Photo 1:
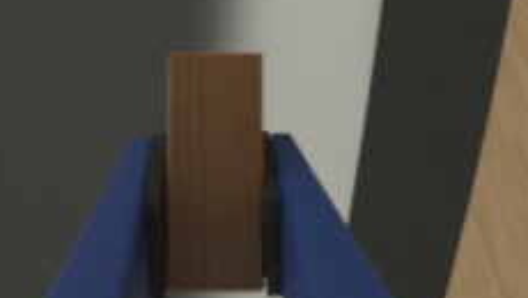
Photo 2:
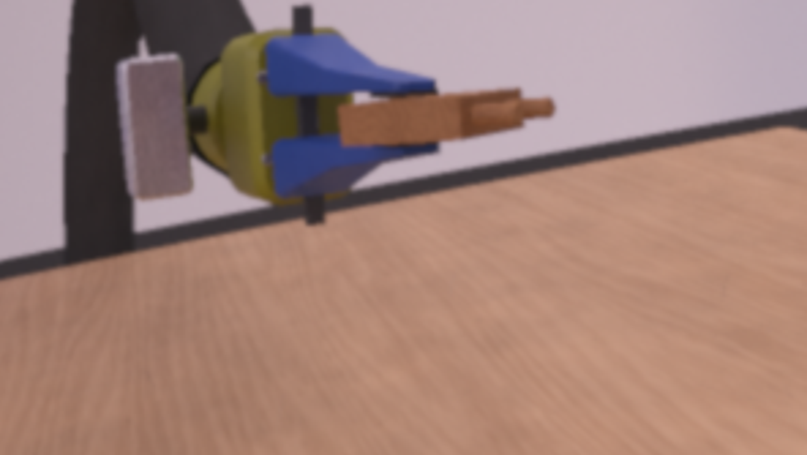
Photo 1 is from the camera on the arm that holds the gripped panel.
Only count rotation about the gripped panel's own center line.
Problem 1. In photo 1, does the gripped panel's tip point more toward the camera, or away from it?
away
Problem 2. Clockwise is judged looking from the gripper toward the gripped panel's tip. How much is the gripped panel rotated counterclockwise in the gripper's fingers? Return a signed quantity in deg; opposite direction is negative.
-2
